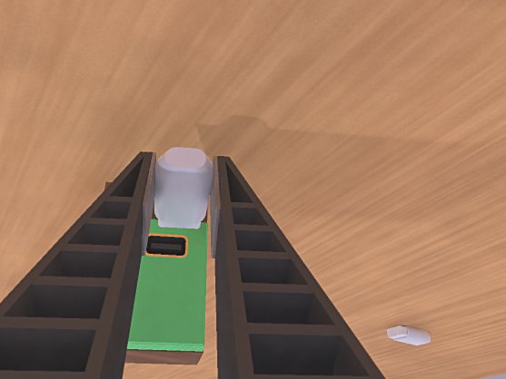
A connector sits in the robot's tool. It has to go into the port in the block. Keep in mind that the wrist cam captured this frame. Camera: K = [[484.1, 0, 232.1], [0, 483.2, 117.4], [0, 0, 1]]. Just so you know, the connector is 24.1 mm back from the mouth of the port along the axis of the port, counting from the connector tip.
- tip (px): (179, 218)
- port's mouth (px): (166, 245)
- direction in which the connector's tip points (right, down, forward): [-0.13, 0.59, 0.80]
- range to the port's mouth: 19.0 cm
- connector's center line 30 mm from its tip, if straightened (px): (187, 173)
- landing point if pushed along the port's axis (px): (174, 247)

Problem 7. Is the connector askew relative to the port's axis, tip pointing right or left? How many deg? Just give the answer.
right, 2 deg
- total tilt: 2 deg
